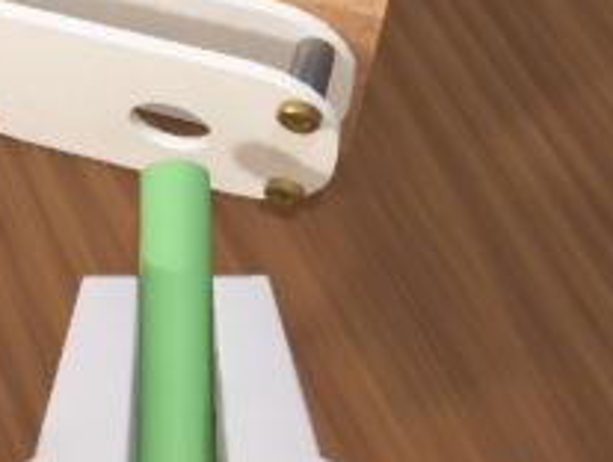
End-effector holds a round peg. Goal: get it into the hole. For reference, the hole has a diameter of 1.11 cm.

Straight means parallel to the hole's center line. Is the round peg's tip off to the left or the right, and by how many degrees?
The left, 15°
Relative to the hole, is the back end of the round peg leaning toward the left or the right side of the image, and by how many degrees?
Toward the right side, 15 degrees
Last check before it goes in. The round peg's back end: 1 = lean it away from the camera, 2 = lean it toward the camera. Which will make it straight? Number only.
1
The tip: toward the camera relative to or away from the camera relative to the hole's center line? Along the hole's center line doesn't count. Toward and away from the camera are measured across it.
toward
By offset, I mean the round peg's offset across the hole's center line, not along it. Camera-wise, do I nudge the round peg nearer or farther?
farther
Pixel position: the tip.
(175, 176)
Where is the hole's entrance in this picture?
(170, 126)
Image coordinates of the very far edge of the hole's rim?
(164, 146)
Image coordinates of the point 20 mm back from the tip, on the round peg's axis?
(176, 329)
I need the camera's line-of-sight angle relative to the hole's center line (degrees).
62
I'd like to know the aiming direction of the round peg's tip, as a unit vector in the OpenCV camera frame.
[0.00, -0.81, 0.59]
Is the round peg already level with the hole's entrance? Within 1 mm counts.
no
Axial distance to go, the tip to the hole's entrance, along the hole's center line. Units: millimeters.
8.4 mm
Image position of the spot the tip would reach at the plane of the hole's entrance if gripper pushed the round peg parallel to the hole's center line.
(192, 119)
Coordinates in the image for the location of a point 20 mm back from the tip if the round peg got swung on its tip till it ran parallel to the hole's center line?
(129, 325)
